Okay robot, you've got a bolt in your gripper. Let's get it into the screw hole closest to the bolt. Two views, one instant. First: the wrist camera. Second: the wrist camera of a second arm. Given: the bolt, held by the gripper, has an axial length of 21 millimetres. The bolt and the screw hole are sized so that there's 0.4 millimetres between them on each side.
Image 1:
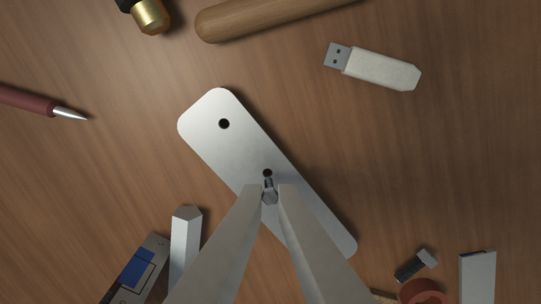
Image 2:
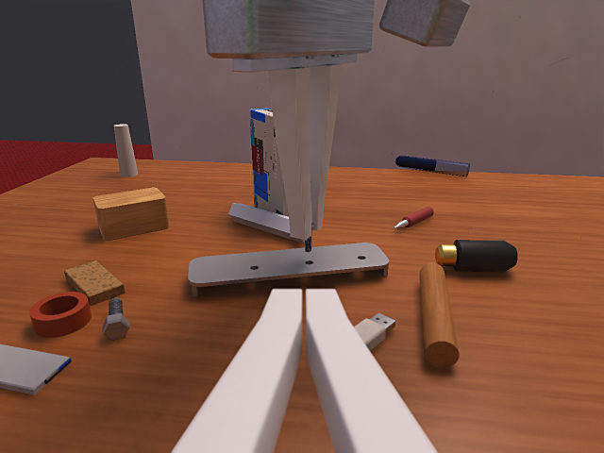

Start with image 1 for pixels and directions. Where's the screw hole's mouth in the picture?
(267, 173)
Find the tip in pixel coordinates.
(268, 180)
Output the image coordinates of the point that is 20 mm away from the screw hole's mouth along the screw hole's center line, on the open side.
(267, 188)
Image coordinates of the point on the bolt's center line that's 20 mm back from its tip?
(270, 197)
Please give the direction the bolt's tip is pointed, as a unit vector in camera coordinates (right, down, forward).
[-0.05, -0.30, 0.95]
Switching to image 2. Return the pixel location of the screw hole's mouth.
(309, 262)
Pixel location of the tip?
(308, 250)
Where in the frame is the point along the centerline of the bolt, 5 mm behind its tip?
(308, 244)
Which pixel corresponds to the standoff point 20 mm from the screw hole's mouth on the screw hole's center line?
(309, 236)
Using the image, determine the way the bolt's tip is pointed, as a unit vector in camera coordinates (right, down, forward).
[0.00, 0.90, 0.45]
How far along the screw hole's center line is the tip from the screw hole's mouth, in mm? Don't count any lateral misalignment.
9 mm
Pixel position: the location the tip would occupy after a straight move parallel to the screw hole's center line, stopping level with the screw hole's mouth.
(308, 262)
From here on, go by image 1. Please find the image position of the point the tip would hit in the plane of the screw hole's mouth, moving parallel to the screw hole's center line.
(268, 174)
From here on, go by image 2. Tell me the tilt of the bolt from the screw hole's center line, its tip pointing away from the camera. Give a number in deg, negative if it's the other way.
3
